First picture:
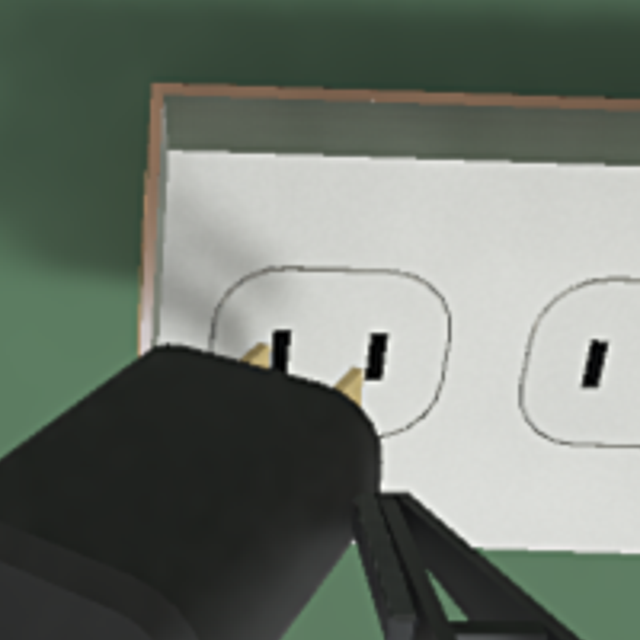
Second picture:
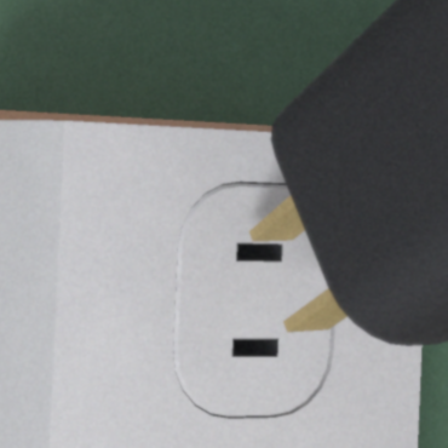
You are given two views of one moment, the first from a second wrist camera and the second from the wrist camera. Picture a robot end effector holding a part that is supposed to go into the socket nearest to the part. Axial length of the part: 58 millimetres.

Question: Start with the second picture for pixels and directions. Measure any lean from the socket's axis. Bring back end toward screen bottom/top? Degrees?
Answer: Toward screen bottom, 32°
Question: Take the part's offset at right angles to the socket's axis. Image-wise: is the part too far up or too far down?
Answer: Too far up
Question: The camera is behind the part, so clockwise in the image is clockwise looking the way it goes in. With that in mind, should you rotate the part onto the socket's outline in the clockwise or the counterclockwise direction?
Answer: Rotate it in the clockwise direction.
